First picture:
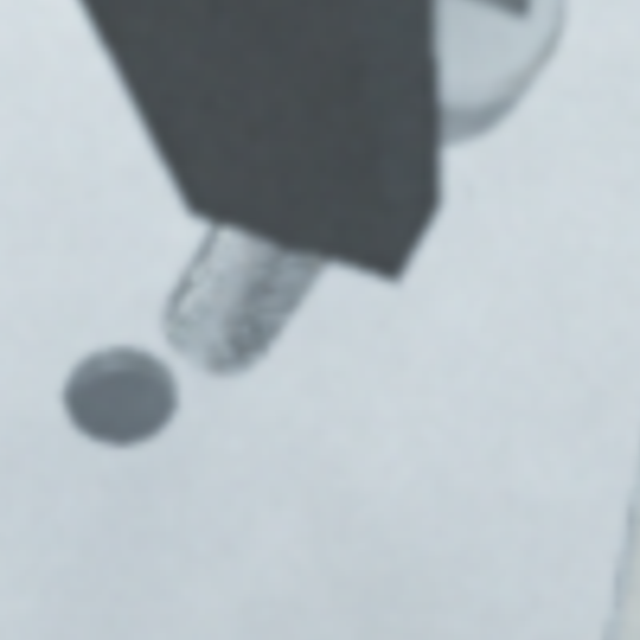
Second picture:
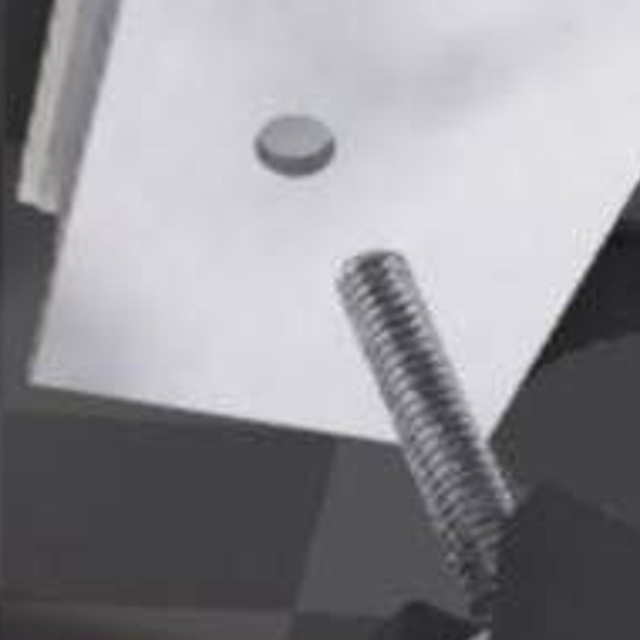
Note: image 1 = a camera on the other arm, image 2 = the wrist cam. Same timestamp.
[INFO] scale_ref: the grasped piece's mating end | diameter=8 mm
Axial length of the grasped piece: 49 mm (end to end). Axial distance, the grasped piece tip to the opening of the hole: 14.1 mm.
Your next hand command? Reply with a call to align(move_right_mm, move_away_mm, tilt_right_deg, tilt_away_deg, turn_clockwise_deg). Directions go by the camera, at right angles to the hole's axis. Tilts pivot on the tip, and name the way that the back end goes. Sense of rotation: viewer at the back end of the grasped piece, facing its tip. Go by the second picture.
align(-6.4, -4.4, -15, -11, 0)
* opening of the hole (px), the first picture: (121, 396)
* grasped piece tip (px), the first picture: (216, 326)
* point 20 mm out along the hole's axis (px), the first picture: (108, 234)
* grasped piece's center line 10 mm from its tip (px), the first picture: (256, 264)
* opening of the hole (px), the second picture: (295, 146)
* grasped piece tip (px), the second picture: (369, 270)
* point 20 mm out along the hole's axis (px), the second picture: (305, 285)
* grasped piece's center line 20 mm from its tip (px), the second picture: (439, 434)
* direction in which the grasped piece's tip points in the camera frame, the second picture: [-0.38, -0.86, 0.34]
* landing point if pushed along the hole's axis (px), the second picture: (359, 176)
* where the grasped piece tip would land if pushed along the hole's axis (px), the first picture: (220, 436)
